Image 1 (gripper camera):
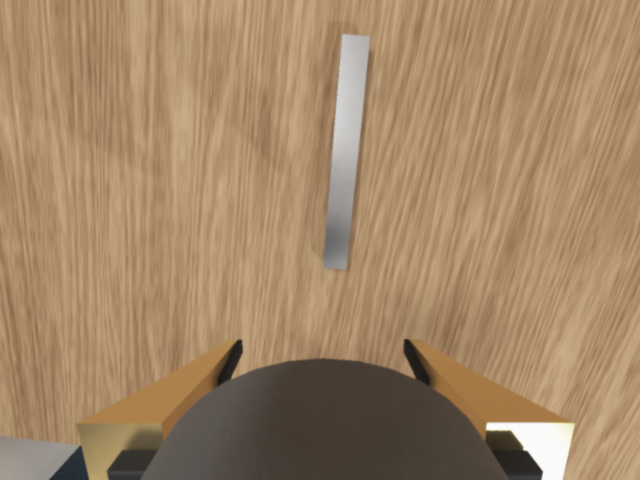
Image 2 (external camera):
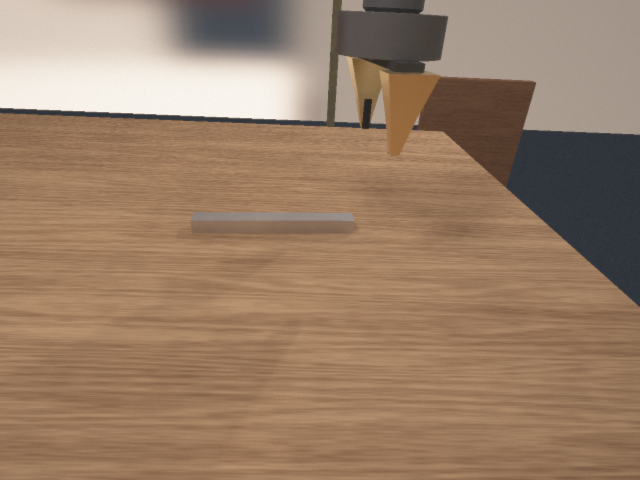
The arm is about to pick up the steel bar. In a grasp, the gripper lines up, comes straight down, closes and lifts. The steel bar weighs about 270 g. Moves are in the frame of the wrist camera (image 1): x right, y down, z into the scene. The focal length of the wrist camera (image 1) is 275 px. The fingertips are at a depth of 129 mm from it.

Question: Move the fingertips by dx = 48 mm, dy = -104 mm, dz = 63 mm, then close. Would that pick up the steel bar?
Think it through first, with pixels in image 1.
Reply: Open fingertips: [337, 162] and [445, 161]
Their height above the table: 6 mm
Way in: a finger hits the steel bar at [335, 165].
Answer: No

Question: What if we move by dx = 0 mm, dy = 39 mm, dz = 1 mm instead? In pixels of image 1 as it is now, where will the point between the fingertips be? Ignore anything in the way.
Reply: [322, 427]

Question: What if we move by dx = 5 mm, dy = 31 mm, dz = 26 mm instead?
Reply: [331, 382]

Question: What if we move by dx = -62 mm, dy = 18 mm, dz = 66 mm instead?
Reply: [234, 334]

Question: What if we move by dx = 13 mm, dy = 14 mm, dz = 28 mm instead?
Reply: [345, 350]

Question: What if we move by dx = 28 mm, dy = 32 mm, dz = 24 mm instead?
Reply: [372, 385]

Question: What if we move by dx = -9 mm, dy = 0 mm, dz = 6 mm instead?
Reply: [304, 340]

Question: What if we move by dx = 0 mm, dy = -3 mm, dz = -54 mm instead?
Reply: [325, 411]

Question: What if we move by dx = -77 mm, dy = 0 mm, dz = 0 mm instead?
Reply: [158, 345]
